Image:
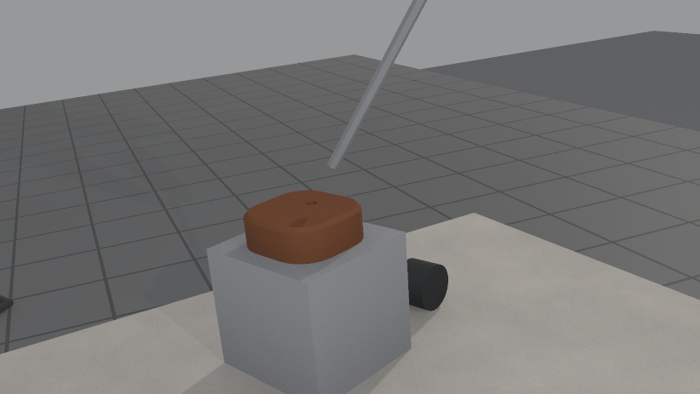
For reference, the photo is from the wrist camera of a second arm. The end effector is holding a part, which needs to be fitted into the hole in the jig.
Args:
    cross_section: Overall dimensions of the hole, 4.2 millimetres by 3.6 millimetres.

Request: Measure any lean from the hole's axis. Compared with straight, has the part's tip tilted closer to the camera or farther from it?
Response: Farther from the camera.

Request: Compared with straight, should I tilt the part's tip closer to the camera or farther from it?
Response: Closer to the camera.

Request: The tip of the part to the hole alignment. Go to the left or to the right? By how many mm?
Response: 7.4 mm left

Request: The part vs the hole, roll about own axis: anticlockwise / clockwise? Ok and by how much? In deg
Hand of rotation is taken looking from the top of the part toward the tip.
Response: Hard to tell from this view: somewhere between 44° clockwise and 3° clockwise. A closer look or another angle would help.

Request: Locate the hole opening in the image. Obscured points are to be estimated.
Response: [311, 202]

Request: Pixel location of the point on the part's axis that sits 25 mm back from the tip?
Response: [369, 95]

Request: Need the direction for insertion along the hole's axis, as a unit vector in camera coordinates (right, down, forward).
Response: [0.10, 0.93, 0.36]

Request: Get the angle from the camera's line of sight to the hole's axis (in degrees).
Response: 71

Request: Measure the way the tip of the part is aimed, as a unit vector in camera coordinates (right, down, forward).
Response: [-0.41, 0.78, 0.48]

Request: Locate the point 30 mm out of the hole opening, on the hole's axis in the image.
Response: [301, 106]

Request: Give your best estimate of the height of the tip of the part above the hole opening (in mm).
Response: 10.5

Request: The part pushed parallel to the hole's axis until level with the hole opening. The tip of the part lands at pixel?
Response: [334, 199]
